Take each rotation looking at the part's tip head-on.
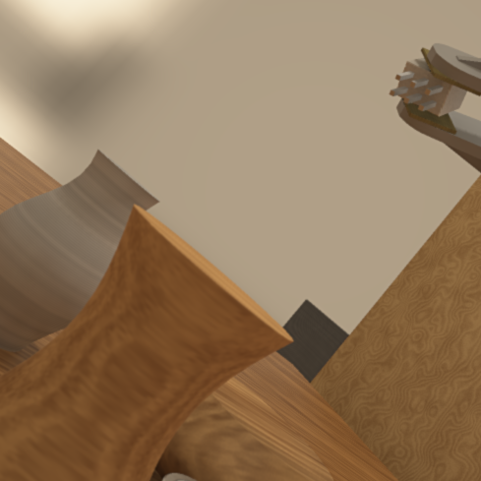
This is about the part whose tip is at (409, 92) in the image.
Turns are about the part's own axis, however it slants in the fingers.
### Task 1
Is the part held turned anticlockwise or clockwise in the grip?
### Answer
anticlockwise
